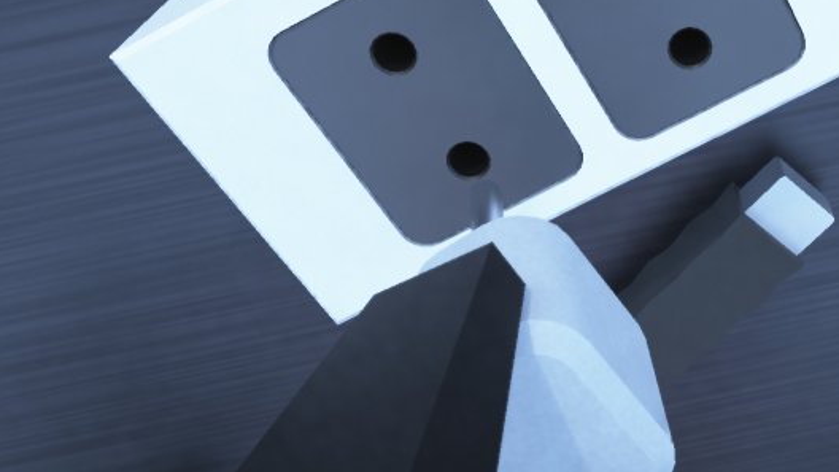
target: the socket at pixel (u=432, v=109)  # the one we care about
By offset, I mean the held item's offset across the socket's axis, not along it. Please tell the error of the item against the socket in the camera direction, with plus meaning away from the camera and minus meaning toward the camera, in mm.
+12 mm

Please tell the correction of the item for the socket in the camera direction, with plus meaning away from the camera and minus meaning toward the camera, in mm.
-12 mm

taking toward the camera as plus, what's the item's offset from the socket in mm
-12 mm

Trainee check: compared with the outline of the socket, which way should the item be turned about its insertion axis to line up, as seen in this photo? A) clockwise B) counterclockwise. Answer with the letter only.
A

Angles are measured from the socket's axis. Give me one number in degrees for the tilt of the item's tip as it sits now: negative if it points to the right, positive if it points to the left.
+7°

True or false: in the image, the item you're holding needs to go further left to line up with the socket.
True

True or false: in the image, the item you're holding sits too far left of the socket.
False
